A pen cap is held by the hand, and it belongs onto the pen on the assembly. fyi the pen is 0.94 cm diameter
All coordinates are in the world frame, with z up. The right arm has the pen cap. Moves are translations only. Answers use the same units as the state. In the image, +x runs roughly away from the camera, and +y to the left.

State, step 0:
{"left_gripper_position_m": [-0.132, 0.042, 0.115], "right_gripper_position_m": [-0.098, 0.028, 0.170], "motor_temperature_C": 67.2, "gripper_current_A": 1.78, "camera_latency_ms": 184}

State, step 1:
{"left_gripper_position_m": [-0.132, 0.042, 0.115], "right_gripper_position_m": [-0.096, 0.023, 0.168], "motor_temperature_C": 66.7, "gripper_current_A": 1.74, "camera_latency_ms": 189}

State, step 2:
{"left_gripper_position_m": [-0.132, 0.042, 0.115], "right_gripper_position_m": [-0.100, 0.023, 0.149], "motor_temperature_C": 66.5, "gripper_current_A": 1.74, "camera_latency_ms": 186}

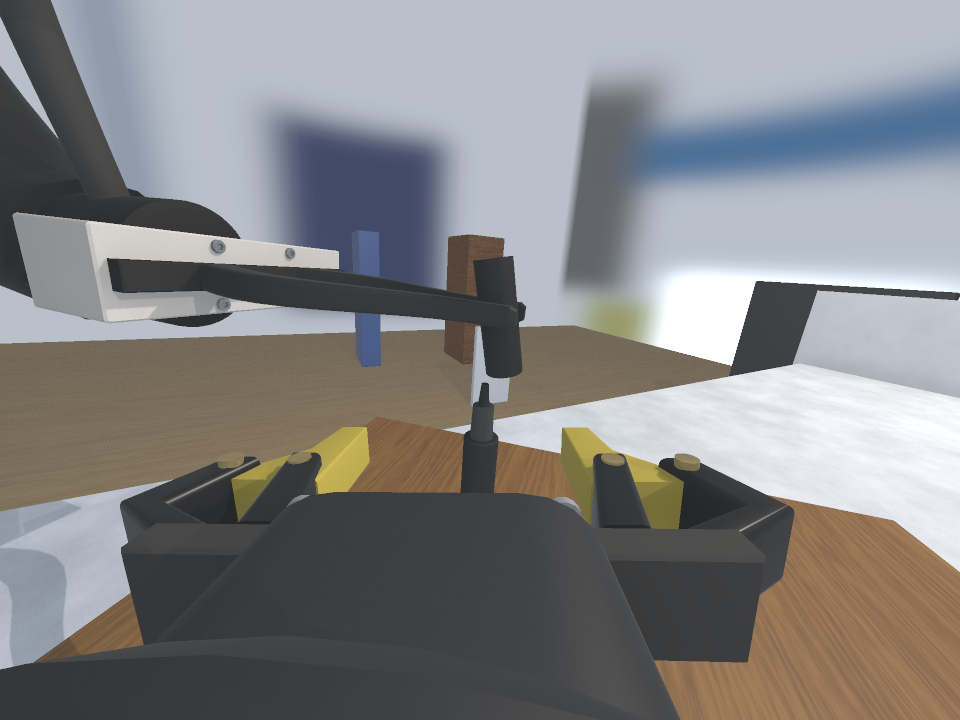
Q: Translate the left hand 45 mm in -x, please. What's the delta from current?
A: [-0.045, 0.000, 0.000]
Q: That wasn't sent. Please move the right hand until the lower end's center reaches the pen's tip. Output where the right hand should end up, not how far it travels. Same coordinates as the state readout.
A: [-0.098, 0.030, 0.143]
